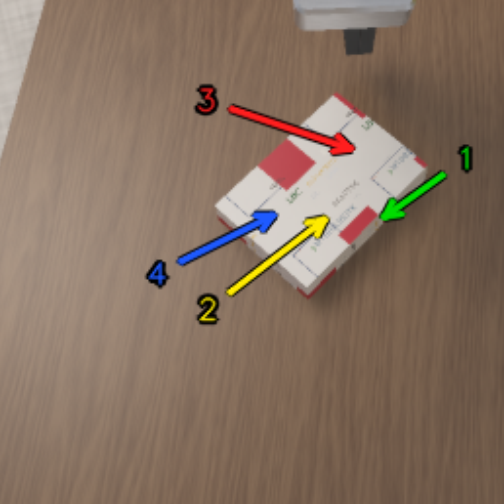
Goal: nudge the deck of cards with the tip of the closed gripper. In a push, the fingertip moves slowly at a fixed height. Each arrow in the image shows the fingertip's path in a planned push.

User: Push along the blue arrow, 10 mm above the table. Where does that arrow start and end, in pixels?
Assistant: From [180, 261] to [273, 215]

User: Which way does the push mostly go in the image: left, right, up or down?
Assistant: right

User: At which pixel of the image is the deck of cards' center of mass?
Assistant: [322, 192]

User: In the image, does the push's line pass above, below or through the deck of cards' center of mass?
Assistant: Through it

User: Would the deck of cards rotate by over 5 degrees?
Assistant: No
